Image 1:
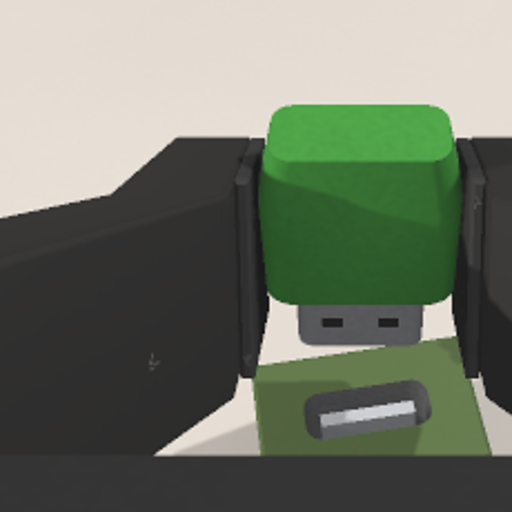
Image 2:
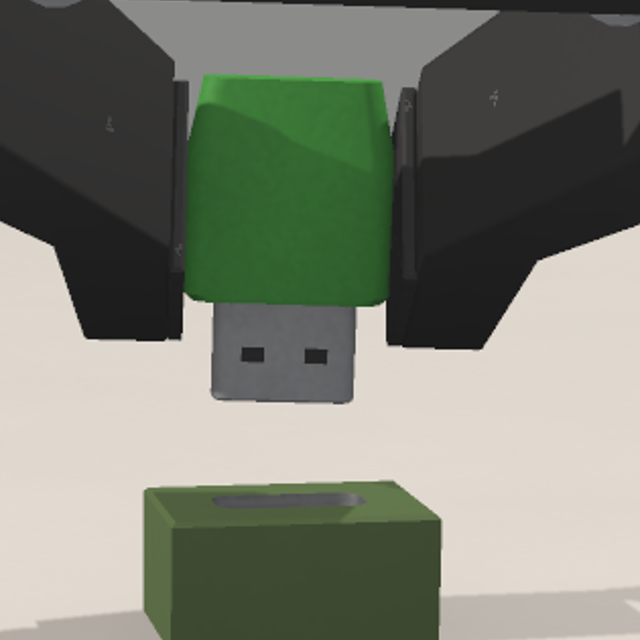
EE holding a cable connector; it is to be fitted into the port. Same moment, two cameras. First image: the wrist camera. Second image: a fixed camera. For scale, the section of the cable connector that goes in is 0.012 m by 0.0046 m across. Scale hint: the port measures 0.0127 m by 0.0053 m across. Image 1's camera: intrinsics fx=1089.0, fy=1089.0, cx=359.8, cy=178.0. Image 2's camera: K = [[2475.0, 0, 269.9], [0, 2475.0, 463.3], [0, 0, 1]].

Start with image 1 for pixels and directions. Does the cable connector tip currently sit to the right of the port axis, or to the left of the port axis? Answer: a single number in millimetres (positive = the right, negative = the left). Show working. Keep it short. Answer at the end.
Leading end at [360, 327], port at [367, 409]
Gap along the axis ≈ 7.9 mm
Pushed straight in, it lands at [361, 373]
Its miss has a component of 4.6 px to the left
Scale that way ≈ 9.81 px/mm
Offset = 4.6 / 9.81 = 0.5 mm
Answer: -0.5

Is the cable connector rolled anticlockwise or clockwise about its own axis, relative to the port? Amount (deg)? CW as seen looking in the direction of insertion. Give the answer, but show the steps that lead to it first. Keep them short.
Across its leading end, its midline runs from [299, 327] to [421, 327]
Matched to the port, that would run from [299, 336] to [420, 319]
So it's rolled about 9° clockwise
Answer: 9° clockwise

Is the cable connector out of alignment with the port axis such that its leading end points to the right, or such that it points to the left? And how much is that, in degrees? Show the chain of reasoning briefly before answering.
Leading end at [360, 327]
20 mm back along its center line: [360, 189]
If it were straight, that would be at [355, 187]
The difference has a component of 4.6 px to the right
At about 11.79 px/mm, that's 4.6 / 11.79 = 0.4 mm
Its top leans asin(0.4 / 20) = 1° that way, so its leading end points to the left
Answer: 1° left

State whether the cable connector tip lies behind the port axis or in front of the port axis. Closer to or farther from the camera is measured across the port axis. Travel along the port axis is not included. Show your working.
Image 1: leading end at [360, 327], port at [367, 409]
Image 2: leading end at [281, 398], port at [289, 500]
Let g be the gap along the axis, d the offset away from image 1's camera, and s the offset to the right in image 1
s ≈ -0.5 mm
In image 1 it looks 7.8 mm out along the axis: 0.53 g + 0.85 d = 7.8
In image 2 it looks 8.6 mm out along the axis: 0.98 g + 0.2 d + 0.01 s = 8.6
Solving: g = 7.9 mm, d = 4.2 mm
Answer: Behind
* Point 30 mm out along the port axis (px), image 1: [361, 208]
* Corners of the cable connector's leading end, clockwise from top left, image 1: [300, 309], [420, 309], [422, 347], [298, 347]
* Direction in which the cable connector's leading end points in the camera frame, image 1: [0.00, 0.69, 0.73]
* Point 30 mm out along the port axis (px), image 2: [294, 138]
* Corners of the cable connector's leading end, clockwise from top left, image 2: [210, 391], [350, 395], [354, 404], [211, 401]
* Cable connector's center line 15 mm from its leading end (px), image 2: [287, 220]
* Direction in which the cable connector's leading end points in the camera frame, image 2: [-0.03, 0.98, 0.20]
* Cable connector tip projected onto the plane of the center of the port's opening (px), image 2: [280, 490]

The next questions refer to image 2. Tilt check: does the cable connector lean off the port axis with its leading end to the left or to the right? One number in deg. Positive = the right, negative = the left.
-1

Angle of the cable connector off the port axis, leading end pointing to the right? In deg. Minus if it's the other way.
-1

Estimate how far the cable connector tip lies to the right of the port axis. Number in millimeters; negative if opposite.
-0.8

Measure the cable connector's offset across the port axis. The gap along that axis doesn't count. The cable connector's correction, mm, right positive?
0.8 mm
